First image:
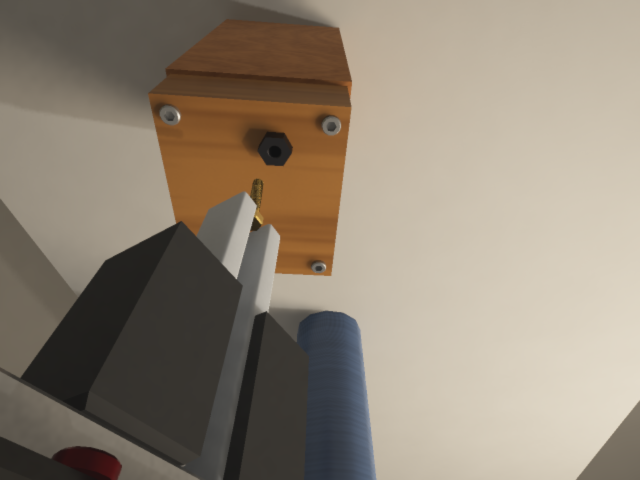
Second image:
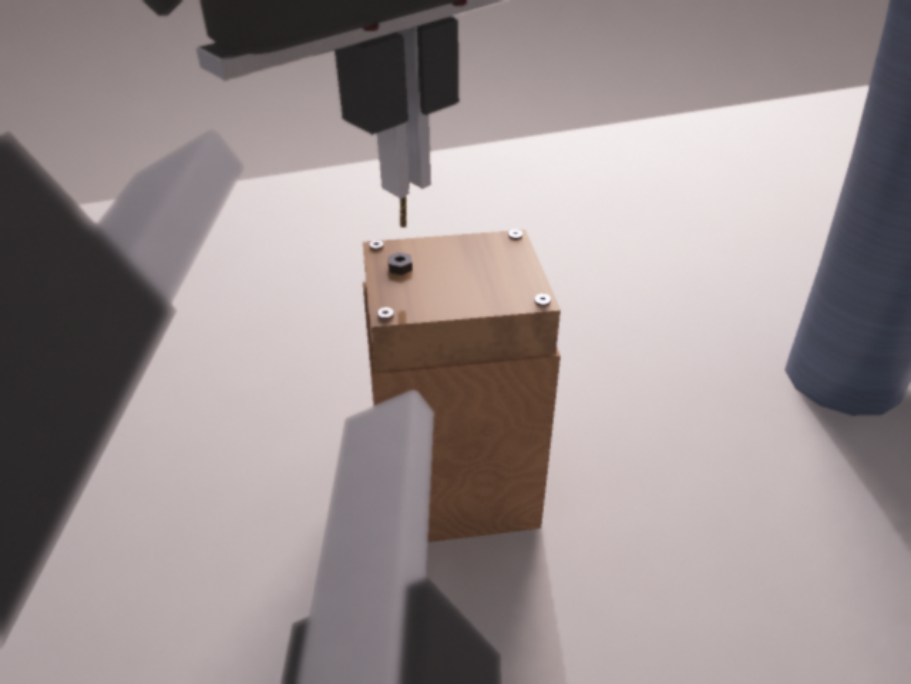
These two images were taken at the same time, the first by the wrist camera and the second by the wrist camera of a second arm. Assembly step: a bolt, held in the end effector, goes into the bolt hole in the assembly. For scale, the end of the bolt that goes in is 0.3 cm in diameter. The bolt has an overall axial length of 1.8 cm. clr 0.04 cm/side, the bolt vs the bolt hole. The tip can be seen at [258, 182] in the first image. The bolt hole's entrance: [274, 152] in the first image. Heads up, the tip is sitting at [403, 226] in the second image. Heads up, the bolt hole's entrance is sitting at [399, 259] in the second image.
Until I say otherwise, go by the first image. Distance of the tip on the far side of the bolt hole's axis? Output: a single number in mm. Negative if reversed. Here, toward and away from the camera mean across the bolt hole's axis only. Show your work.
The first image: tip at [258, 182], bolt hole at [274, 152]
The second image: tip at [403, 226], bolt hole at [399, 259]
Let g be the gap along the axis, d the offset away from the first image's camera, and s the offset to the right in the first image
s ≈ -2.5 mm
In the first image it looks 9.0 mm out along the axis: 0.44 g + 0.9 d + 0.02 s = 9.0
In the second image it looks 11.9 mm out along the axis: 0.85 g - 0.08 d + 0.53 s = 11.9
Solving: g = 15.8 mm, d = 2.3 mm
So: +2.3
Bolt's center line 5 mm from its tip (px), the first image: [256, 193]
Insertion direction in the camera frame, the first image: [0.00, -0.62, 0.78]
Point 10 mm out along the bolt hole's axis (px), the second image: [398, 236]
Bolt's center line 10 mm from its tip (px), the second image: [403, 201]
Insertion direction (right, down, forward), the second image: [0.00, 0.78, 0.62]
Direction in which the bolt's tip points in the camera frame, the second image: [-0.04, 0.80, 0.59]
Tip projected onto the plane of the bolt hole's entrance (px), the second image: [405, 262]
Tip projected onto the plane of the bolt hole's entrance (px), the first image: [265, 156]
